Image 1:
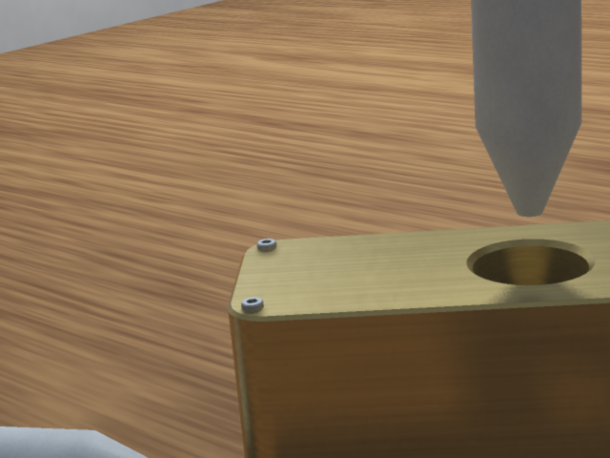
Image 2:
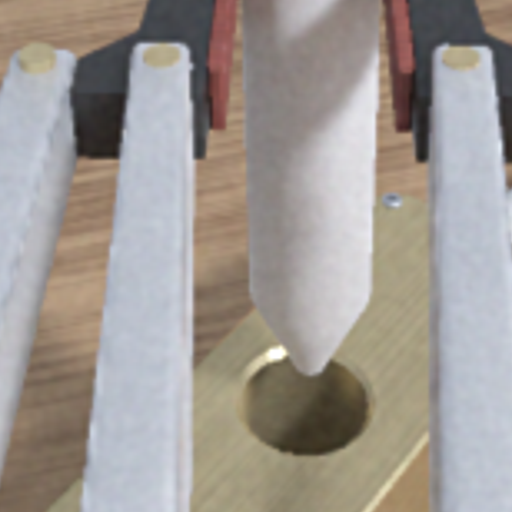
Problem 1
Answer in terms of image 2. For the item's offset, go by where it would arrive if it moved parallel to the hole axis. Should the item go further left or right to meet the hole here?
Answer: left
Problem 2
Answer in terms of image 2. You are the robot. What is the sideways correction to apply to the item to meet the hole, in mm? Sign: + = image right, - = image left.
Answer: -0.9 mm
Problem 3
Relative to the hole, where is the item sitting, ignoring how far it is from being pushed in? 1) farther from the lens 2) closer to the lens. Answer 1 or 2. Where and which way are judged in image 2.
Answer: 2
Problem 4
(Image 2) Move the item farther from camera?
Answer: Yes
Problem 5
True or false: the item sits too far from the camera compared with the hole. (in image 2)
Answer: False
